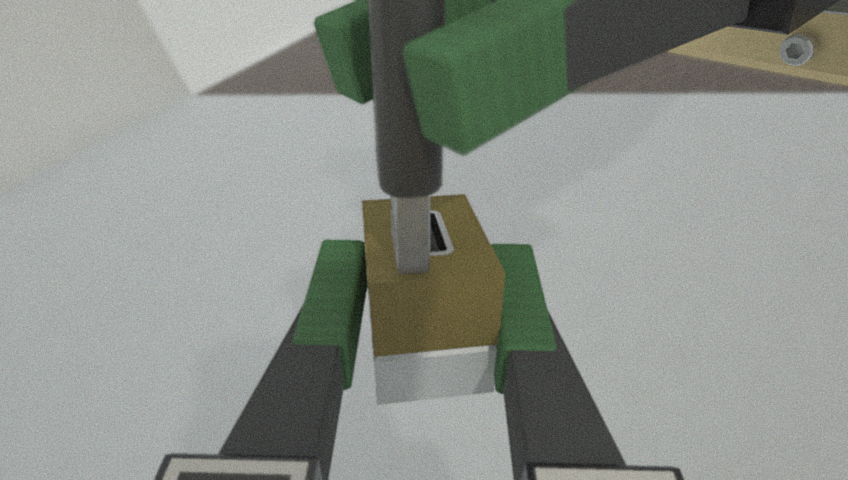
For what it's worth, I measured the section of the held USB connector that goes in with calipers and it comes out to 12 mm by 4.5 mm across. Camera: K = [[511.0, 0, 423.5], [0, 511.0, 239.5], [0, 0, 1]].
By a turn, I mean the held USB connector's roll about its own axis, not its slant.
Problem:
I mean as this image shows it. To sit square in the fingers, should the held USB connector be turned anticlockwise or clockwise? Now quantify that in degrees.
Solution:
27.3° anticlockwise

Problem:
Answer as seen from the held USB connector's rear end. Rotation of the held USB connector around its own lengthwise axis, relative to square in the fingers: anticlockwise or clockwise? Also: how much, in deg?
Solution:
27.3° clockwise

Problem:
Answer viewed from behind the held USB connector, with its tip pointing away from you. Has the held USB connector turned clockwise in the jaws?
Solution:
Yes
